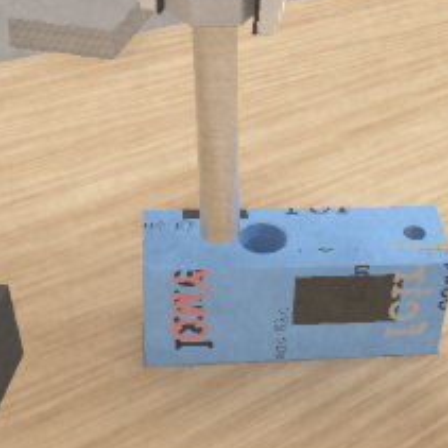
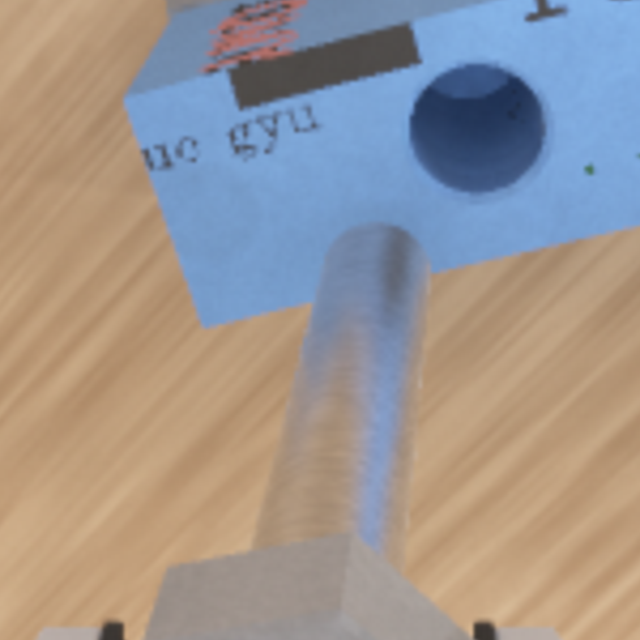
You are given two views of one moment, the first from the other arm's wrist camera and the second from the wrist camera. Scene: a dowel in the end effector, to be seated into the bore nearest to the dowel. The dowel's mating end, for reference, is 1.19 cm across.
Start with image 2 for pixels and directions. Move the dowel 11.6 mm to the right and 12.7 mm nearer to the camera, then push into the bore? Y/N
No. Swing the dowel's rear end 2.4° to the right, pivoting on its leading end. Then make that move, and slide it straight in.
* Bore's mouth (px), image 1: (262, 236)
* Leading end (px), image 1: (220, 231)
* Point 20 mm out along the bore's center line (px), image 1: (265, 186)
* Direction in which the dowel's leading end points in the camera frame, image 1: [-0.07, 0.81, 0.58]
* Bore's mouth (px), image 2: (477, 132)
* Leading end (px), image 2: (377, 273)
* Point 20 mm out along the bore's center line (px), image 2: (485, 192)
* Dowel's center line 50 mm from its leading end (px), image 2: (336, 503)
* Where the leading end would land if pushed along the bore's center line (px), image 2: (378, 238)
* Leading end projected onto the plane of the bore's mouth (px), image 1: (219, 257)

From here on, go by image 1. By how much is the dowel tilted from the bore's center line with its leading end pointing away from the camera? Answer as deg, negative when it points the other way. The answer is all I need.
-1.3
